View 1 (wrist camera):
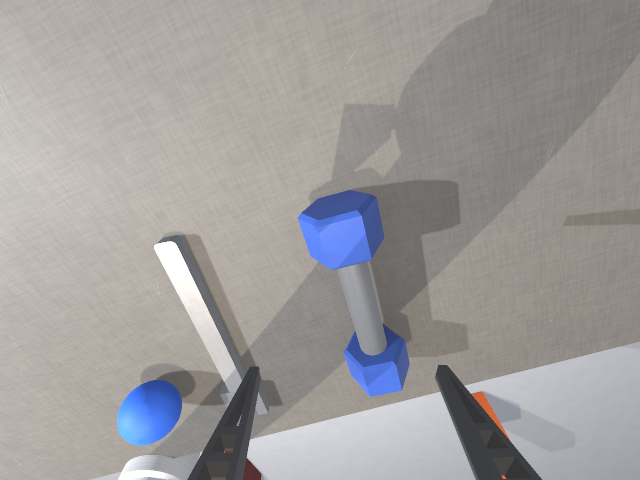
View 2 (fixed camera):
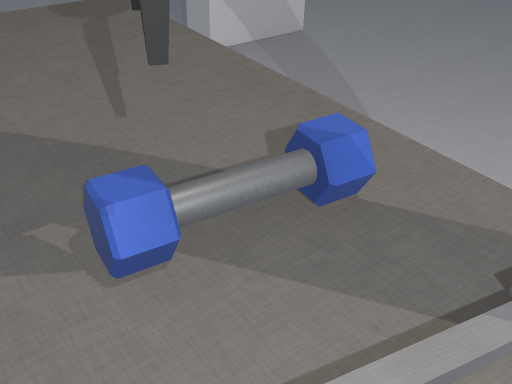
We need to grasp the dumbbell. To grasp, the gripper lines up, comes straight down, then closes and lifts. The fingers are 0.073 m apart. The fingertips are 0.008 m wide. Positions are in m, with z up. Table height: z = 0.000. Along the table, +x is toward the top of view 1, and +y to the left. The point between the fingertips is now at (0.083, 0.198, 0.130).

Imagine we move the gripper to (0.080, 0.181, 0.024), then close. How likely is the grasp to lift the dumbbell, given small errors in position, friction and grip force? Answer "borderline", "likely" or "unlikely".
borderline

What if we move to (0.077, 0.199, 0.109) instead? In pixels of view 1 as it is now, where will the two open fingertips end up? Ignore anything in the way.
(265, 344) and (416, 343)

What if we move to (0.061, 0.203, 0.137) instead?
(250, 422) and (422, 420)

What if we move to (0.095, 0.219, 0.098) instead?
(224, 300) and (373, 299)

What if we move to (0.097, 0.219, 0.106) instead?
(219, 308) and (377, 307)
